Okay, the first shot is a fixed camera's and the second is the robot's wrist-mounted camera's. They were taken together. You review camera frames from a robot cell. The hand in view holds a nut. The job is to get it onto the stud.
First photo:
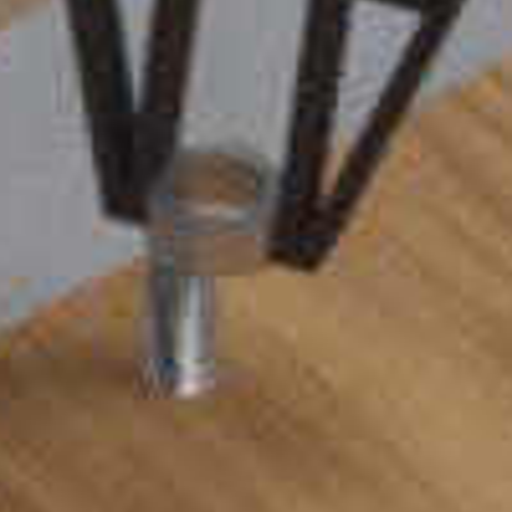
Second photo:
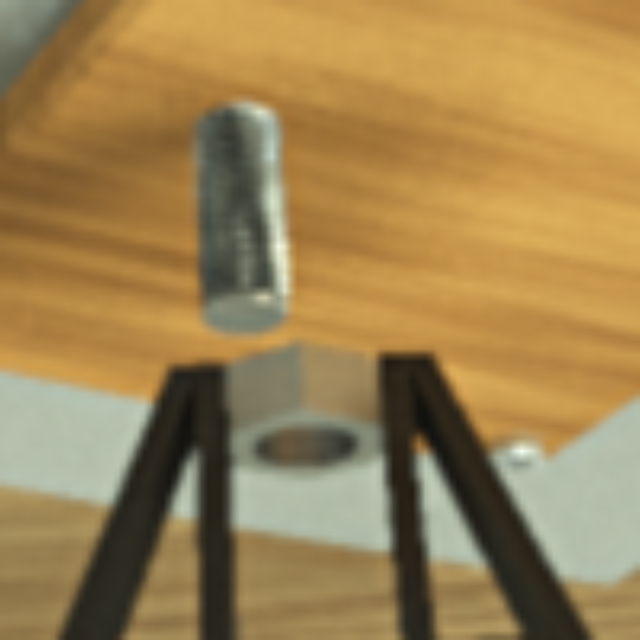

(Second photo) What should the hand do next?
Shift the nut 4 mm left and 2 mm to the near side. Then push it straight on.
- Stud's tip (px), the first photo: [184, 239]
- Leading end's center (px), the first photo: [219, 235]
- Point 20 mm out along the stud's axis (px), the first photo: [191, 48]
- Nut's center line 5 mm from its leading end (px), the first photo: [221, 188]
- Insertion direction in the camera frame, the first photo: [-0.01, 0.72, 0.70]
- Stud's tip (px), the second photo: [245, 318]
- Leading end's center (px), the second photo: [302, 376]
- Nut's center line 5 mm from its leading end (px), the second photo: [306, 445]
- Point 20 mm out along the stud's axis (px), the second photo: [259, 605]
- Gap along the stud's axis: 3 mm
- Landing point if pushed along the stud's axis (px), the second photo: [299, 328]
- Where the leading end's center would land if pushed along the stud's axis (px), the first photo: [218, 267]
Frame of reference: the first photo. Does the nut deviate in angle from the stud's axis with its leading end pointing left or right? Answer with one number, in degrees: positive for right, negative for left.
0
